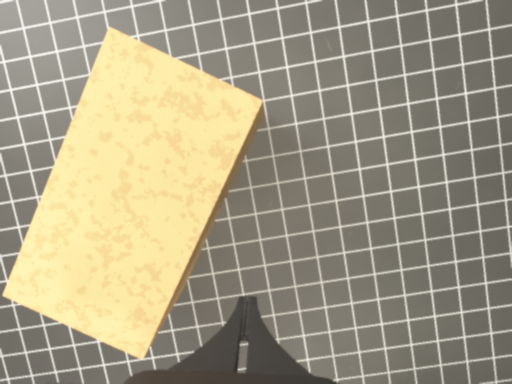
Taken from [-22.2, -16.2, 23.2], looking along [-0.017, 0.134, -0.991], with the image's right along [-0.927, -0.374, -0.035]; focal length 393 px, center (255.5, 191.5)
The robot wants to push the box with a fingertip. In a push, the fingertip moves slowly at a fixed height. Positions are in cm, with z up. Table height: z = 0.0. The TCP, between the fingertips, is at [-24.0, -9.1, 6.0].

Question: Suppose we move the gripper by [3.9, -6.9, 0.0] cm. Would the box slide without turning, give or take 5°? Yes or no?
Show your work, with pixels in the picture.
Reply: The push goes from [247, 299] to [223, 124].
In the picture, it goes mostly up.
The center of mass is at [154, 190]. Projected to the push's height, it's at [139, 196].
The push's line passes right of the center of mass.
Pushing up, right of the center of mass, turns it counterclockwise.
Answer: No

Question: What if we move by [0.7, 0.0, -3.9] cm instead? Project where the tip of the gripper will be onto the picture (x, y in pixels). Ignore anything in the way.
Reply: [240, 266]

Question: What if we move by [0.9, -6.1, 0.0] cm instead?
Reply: [280, 167]

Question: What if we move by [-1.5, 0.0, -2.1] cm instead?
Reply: [278, 293]

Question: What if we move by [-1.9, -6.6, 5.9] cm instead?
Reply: [383, 204]

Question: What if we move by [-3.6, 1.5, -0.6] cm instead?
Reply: [307, 350]

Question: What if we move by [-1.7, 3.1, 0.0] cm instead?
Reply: [256, 371]

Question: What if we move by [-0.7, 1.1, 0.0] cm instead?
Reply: [253, 324]

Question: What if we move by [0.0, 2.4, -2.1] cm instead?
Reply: [233, 323]
